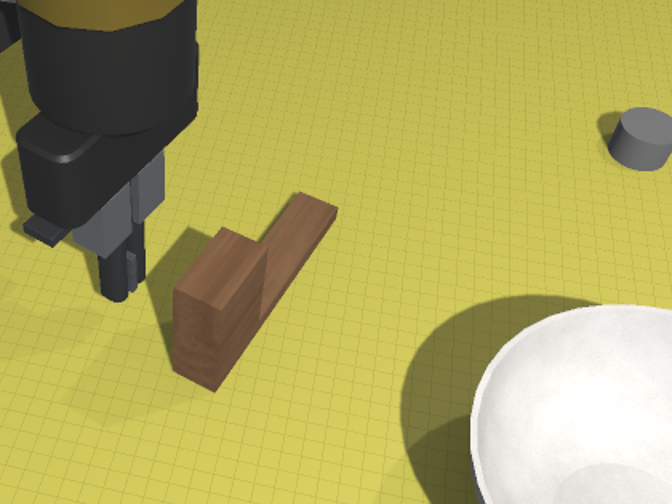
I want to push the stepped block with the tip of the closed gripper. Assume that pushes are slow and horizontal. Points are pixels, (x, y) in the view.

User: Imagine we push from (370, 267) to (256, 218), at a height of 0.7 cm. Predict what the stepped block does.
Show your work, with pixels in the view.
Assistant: In the view, it goes mostly left.
The center of mass is at (234, 297). Projected to the push's height, it's at (232, 321).
The push's line passes above the center of mass.
Pushing left, above the center of mass, turns it counterclockwise.
Answer: It slides, and turns counterclockwise by about 30° (seen from above).
